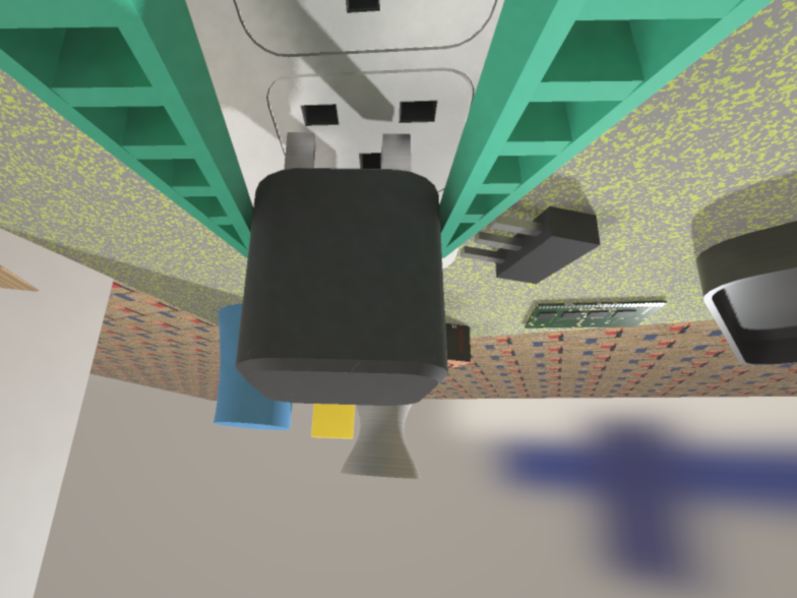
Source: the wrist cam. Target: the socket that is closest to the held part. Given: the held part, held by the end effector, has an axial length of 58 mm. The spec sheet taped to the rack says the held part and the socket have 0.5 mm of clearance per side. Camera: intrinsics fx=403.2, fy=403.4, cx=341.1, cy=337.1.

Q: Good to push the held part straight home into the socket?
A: Not yet. Swing the held part's tail end 2.0 degrees to the left, pivoting on its tip. Roll it 5.2 degrees anticlockwise, as seen from its tail end. Shift the held part 5 mm to the right and 5 mm toward the viewer. Then guide it straight in.
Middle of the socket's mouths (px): [369, 145]
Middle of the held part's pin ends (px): [348, 166]
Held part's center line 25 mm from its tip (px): [345, 253]
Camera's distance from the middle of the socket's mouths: 11.1 cm
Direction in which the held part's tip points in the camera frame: [0.03, -0.95, 0.31]
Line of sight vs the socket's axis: 47.4 degrees
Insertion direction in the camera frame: [0.07, -0.95, 0.29]
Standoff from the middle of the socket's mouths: 3 mm
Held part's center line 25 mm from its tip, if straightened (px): [342, 253]
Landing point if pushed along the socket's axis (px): [349, 157]
